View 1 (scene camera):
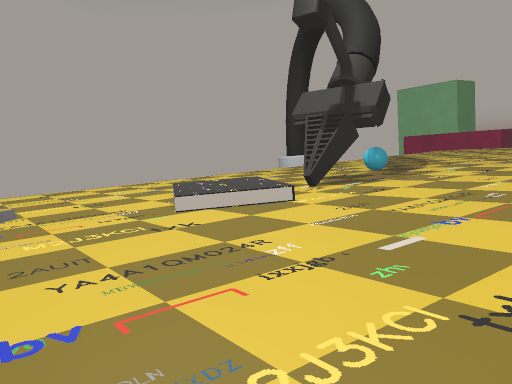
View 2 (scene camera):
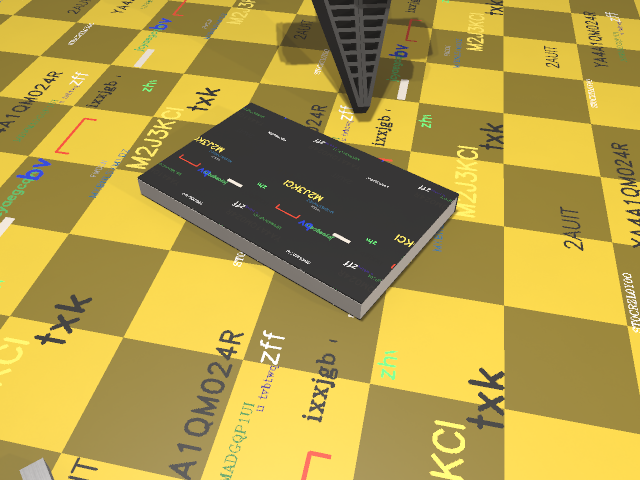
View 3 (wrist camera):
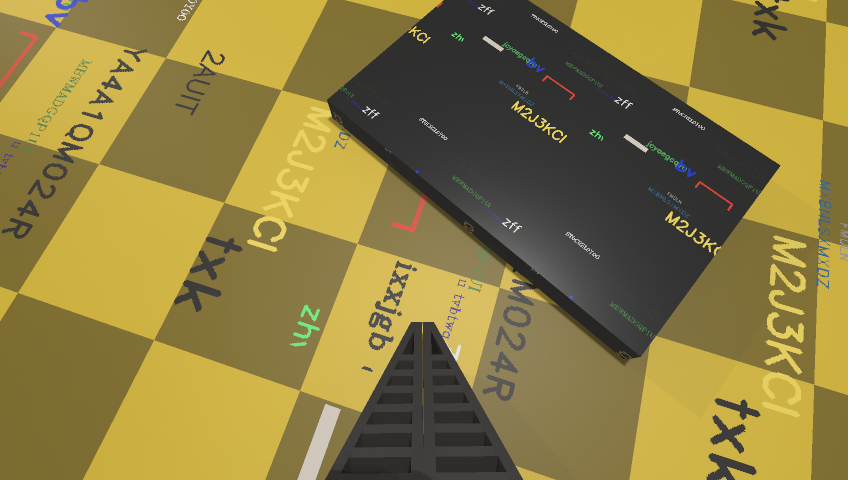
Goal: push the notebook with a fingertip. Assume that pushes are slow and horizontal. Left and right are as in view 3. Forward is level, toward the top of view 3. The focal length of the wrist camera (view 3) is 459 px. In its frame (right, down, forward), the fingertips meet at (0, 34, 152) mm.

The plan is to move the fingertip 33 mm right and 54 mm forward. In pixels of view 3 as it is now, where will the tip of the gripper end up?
(511, 193)

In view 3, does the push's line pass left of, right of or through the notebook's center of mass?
Through it

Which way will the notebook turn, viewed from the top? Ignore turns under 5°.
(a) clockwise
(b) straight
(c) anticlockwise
b
